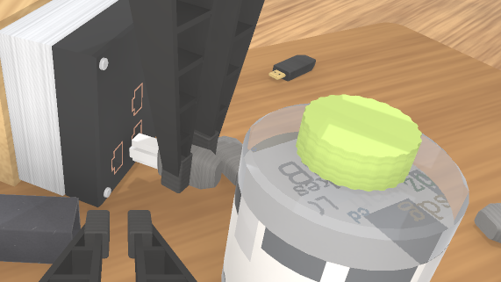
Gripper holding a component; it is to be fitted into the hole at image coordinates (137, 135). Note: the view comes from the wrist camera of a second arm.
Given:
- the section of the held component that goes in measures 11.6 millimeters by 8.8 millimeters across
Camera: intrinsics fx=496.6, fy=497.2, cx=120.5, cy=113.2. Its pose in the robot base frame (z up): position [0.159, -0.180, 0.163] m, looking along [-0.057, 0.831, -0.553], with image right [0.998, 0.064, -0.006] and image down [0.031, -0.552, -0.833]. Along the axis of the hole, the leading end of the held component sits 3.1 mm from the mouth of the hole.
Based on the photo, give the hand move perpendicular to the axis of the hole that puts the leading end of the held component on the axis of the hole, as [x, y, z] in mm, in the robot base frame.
[3.6, 8.0, 0.0]

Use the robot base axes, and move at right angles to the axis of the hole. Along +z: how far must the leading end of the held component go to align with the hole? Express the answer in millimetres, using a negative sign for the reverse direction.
0.0

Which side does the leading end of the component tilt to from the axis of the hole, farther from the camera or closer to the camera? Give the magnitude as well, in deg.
6 degrees farther

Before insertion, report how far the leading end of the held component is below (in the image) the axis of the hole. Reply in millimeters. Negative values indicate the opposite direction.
+5.6

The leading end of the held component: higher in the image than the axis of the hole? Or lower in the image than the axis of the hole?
lower

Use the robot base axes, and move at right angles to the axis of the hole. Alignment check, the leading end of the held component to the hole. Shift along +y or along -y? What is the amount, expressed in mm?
8.0 mm +y

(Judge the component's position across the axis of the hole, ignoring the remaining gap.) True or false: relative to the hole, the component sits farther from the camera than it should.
False

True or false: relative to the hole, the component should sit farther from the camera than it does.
True

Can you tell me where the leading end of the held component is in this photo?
(135, 146)

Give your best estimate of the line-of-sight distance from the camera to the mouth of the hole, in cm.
24.2 cm

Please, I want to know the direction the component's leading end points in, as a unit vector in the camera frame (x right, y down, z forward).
[-0.84, -0.25, 0.48]

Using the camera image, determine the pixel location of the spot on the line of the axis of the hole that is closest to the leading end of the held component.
(143, 136)

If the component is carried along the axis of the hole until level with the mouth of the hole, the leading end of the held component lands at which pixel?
(129, 144)
